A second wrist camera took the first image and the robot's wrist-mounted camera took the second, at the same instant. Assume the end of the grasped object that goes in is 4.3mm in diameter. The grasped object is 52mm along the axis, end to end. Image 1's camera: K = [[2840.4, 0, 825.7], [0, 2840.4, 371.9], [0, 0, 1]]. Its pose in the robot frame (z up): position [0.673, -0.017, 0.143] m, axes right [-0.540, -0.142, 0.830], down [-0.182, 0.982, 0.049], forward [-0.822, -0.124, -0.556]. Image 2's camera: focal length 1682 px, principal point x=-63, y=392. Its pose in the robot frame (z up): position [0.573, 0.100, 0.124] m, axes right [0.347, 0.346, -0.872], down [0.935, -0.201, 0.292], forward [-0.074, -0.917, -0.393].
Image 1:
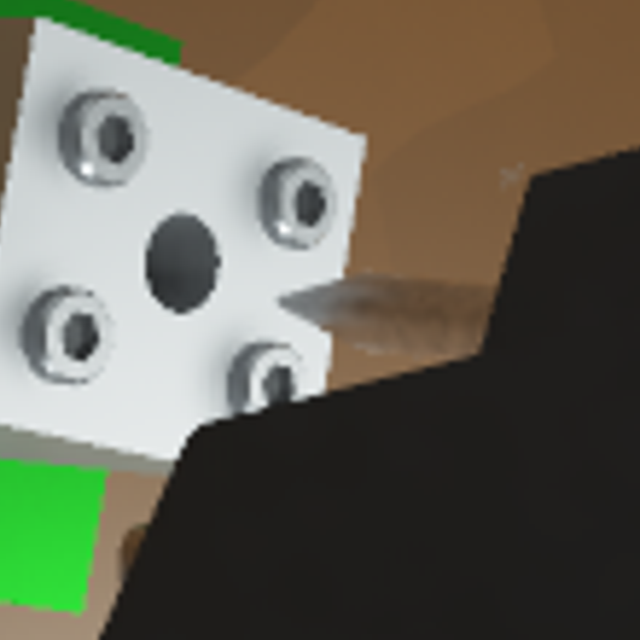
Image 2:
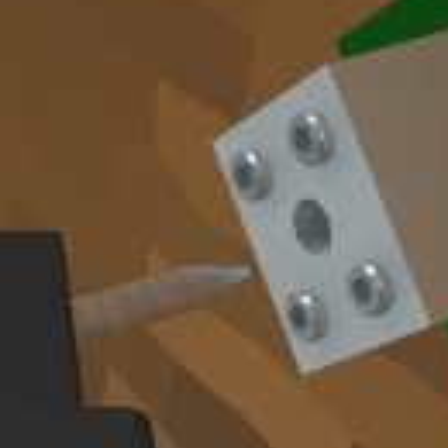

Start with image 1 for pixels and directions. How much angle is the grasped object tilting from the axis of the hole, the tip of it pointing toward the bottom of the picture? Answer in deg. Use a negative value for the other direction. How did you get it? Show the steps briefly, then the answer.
Tip at x=279, y=301
10 mm back along its center line: x=416, y=316
If it were straight, that would be at x=415, y=307
The difference has a component of 8.6 px toward the bottom of the picture
At about 18.74 px/mm, that's 8.6 / 18.74 = 0.5 mm
Its tail end leans asin(0.5 / 10) = 3° that way, so its tip points toward the top of the picture
=> -3
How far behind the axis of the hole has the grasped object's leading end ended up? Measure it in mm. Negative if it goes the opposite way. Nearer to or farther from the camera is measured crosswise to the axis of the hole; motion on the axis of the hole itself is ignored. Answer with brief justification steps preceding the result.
Image 1: tip at x=279, y=301, hole at x=182, y=263
Image 2: tip at x=248, y=271, hole at x=312, y=227
Let g be the gap along the axis, d the offset away from image 1's camera, and s the offset downward in image 1
s ≈ 1.9 mm
In image 1 it looks 5.3 mm out along the axis: 0.69 g + 0.73 d - 0.01 s = 5.3
In image 2 it looks 2.2 mm across the axis (down is positive): -0.96 d - 0.28 s = 2.2
Solving: g = 10.7 mm, d = -2.8 mm
=> -2.8
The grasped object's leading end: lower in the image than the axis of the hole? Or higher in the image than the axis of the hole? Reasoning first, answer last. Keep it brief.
Tip at x=279, y=301, hole at x=182, y=263
Gap along the axis ≈ 10.7 mm
Pushed straight in, it lands at x=145, y=294
Its miss has a component of 33.0 px toward the bottom of the picture
Scale that way ≈ 17.31 px/mm
Offset = 33.0 / 17.31 = 1.9 mm
=> Lower
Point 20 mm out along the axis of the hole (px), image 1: x=442, y=273
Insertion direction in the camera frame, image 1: [-0.83, -0.05, 0.56]
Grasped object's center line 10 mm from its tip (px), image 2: x=165, y=295
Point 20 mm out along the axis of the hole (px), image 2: x=148, y=279
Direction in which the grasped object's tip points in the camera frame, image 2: [0.86, -0.26, 0.43]
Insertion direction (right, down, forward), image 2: [0.87, -0.29, 0.39]
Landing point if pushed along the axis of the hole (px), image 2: x=334, y=242
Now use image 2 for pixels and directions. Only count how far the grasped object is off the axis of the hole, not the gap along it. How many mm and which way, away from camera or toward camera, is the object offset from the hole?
2.6 mm toward the camera.
